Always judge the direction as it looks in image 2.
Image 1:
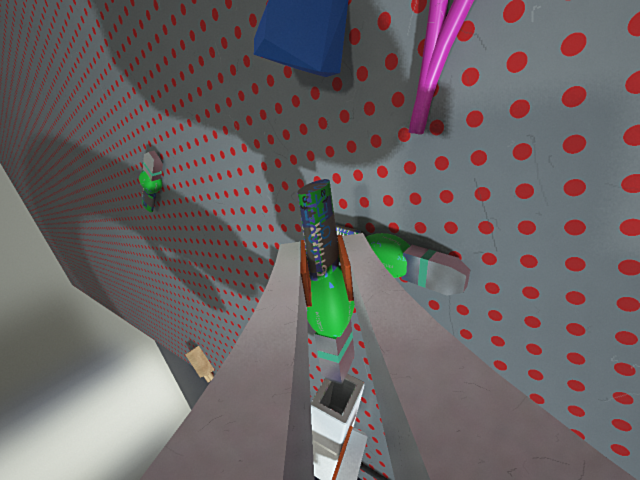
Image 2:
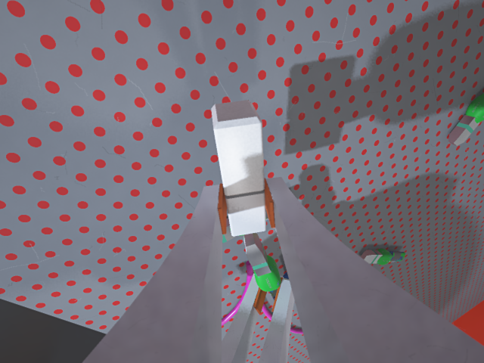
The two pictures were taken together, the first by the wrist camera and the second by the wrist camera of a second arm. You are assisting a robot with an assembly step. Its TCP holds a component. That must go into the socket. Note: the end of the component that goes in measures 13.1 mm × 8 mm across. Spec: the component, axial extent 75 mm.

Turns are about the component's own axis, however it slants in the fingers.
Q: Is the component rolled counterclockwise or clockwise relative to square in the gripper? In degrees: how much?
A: 29.8° counterclockwise

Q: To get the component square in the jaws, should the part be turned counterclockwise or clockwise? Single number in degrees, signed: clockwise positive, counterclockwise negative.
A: 29.8
